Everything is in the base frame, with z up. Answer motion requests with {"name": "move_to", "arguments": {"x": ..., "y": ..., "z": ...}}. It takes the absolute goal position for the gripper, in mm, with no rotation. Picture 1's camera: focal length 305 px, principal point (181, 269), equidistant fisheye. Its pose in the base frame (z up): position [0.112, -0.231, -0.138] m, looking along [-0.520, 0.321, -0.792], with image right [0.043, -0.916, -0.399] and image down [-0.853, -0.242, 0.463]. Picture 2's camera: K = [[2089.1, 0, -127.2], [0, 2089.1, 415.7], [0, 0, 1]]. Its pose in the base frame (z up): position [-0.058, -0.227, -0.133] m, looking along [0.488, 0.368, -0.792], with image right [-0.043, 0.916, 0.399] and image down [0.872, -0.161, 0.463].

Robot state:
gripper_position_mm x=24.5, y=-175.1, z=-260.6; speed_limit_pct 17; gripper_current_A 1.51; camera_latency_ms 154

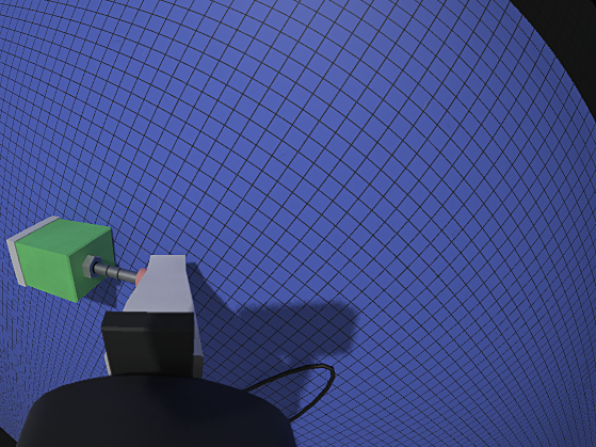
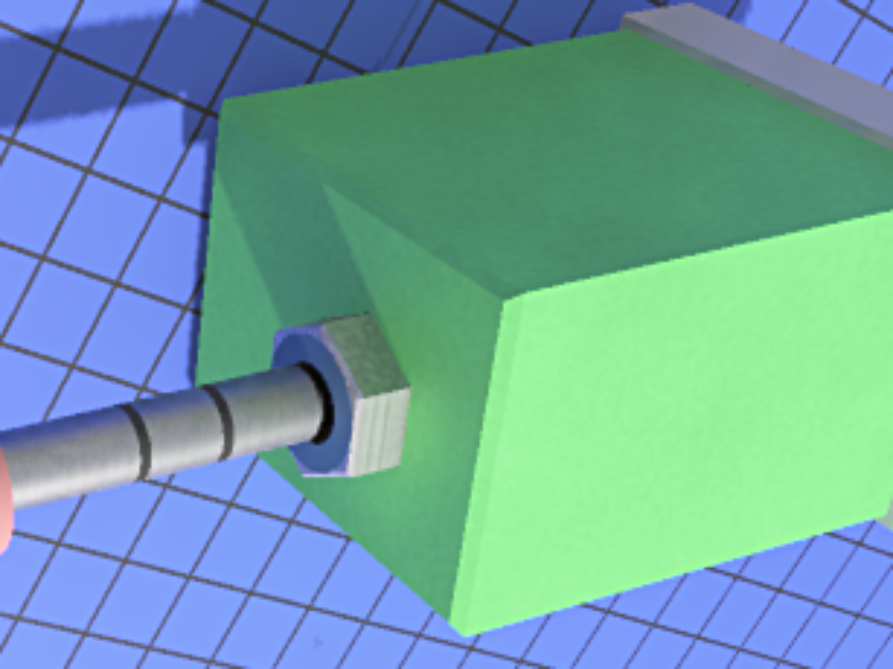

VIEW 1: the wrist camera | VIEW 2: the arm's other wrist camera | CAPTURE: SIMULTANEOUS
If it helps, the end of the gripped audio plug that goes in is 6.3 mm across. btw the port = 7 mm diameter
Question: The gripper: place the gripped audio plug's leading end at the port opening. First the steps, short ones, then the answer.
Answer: Now at x=24.5, y=-175.1, z=-260.6
Move by x=0.2, y=0.2, z=0.2
x: 24.5 + 0.2 = 24.7
y: -175.1 + 0.2 = -174.9
z: -260.6 + 0.2 = -260.4
Answer: {"name": "move_to", "arguments": {"x": 24.7, "y": -174.9, "z": -260.4}}
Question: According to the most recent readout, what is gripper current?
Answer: 1.51 A
